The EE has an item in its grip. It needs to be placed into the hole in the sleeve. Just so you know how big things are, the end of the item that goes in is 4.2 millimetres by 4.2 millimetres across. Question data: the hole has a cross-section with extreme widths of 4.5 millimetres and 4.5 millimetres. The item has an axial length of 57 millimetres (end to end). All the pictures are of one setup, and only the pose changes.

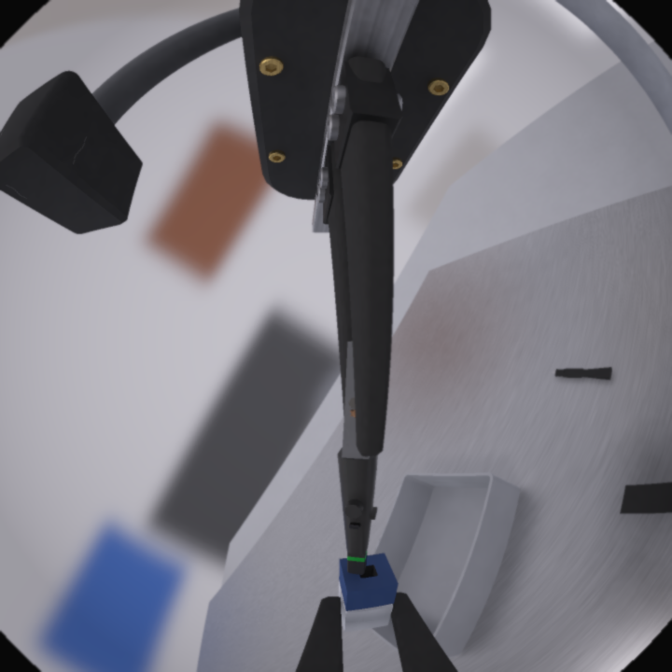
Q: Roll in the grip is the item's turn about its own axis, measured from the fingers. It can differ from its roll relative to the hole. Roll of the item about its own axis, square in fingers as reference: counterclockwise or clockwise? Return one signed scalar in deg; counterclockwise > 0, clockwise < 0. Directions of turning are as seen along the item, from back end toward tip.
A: -22
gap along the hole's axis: 1.2 mm

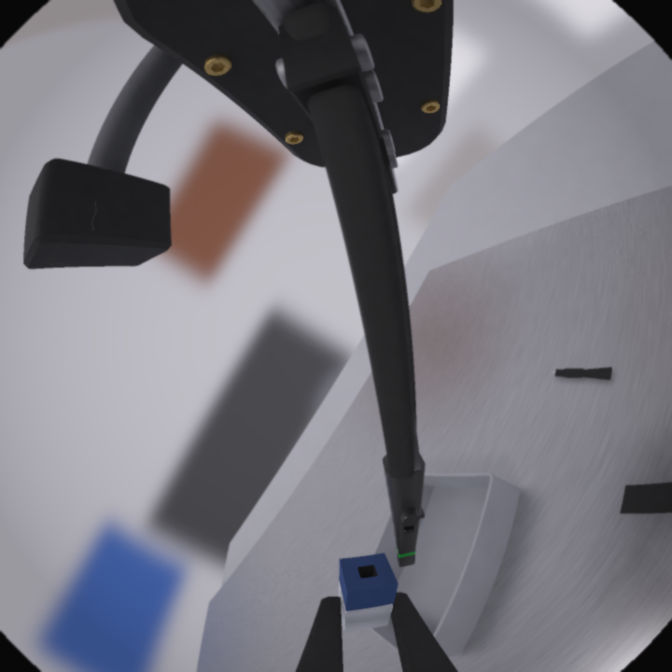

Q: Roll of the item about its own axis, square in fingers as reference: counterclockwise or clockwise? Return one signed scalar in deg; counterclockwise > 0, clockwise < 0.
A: +17
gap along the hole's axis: 0.6 mm
